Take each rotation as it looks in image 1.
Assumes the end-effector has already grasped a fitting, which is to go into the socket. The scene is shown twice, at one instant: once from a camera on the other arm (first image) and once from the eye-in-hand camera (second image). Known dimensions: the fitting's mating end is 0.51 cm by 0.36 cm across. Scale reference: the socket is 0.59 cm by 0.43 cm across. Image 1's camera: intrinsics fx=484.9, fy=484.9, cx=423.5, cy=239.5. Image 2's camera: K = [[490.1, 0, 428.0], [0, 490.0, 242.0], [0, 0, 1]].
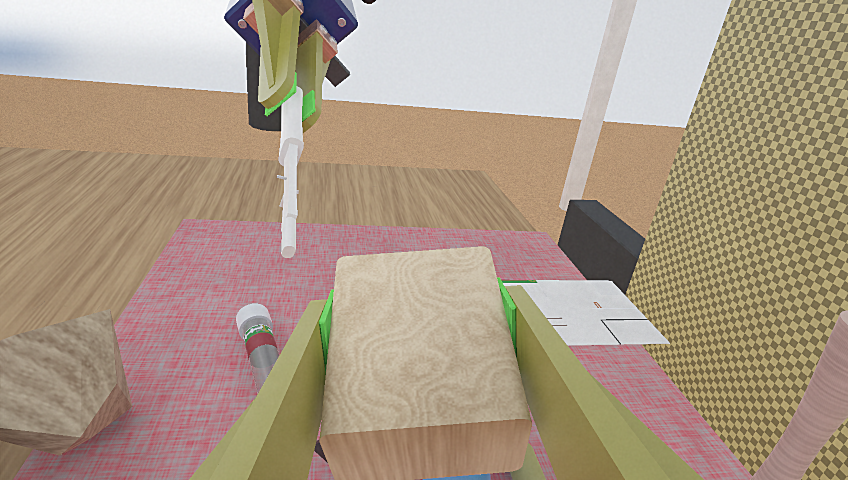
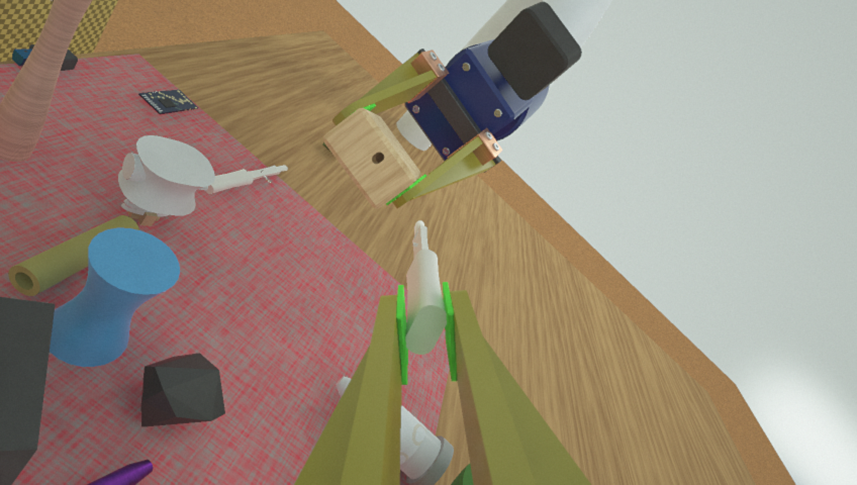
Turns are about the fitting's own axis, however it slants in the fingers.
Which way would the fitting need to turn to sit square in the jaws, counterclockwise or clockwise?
Clockwise
